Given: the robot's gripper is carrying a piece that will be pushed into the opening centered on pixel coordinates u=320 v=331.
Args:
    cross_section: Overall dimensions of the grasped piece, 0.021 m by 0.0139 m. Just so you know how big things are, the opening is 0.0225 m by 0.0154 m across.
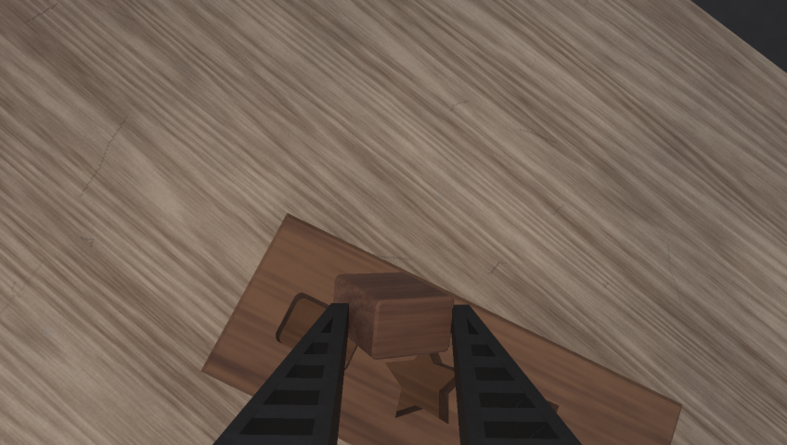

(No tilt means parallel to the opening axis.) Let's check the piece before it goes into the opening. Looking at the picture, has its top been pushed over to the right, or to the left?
Right

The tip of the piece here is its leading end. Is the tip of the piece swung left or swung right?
It's swung left.

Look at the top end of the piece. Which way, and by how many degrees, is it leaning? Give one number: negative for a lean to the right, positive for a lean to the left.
-22°

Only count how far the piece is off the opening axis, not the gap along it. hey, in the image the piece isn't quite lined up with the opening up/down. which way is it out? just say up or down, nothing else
up

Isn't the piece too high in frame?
Yes

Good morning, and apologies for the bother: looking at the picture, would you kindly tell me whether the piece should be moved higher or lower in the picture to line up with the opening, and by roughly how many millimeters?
Lower, by 8.2 mm

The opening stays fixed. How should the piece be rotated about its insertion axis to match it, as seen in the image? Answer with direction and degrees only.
clockwise 27 degrees

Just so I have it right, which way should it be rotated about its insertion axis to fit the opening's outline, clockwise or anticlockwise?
Clockwise

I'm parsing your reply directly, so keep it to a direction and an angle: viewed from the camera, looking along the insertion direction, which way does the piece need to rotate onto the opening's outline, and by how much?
clockwise 27°

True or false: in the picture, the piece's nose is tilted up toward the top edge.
True

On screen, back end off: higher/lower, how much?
Lower, 22°

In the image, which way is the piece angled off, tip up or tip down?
Tip up

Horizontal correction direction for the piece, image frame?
left
